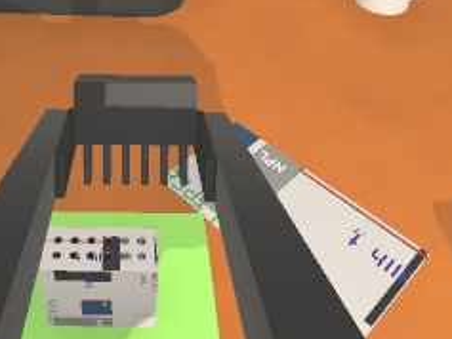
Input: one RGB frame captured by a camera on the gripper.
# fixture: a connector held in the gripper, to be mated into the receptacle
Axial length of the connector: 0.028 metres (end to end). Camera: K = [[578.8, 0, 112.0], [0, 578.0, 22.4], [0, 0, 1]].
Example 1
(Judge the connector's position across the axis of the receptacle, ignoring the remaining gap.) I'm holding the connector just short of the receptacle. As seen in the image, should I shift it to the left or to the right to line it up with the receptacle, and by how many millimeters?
To the left, 10.3 mm

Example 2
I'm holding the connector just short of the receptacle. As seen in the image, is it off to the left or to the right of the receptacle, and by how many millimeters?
To the right, 10.3 mm

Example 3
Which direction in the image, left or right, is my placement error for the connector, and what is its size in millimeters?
Right, 10.3 mm

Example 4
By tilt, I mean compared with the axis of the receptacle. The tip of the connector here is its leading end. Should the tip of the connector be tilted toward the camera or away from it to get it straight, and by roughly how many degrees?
Away from the camera, 31°

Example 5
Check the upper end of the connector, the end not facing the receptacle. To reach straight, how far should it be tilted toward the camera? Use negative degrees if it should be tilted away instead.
31°

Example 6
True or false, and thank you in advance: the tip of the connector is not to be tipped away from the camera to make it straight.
False
